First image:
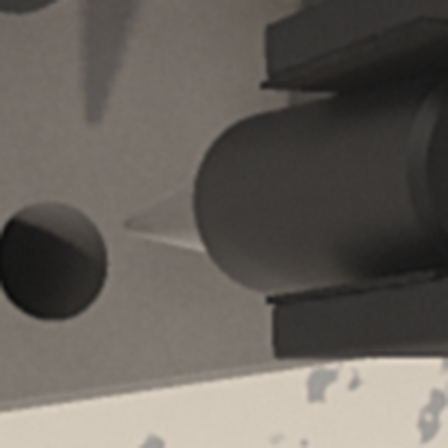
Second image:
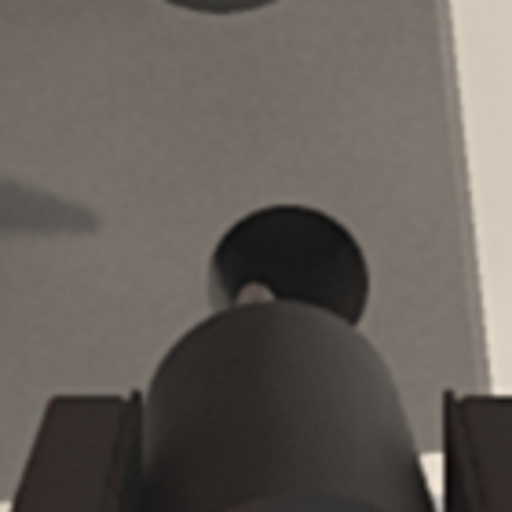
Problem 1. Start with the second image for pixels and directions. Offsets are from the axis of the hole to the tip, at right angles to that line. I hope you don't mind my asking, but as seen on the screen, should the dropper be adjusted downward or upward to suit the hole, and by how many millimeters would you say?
Downward, 3.0 mm
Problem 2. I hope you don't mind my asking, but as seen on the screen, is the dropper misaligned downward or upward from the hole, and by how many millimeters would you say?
Upward, 3.0 mm
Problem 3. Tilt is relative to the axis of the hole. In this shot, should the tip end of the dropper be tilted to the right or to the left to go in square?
It should be tilted to the right.
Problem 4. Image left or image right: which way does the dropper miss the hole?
Image left
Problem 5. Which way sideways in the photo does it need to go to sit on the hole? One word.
right
